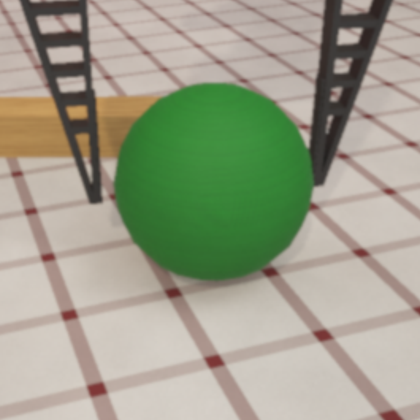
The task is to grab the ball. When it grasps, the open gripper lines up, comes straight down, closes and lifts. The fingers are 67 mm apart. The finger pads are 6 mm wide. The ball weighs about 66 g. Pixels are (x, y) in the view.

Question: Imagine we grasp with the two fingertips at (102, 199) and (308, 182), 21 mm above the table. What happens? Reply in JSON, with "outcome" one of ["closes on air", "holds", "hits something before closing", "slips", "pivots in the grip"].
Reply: {"outcome": "holds"}
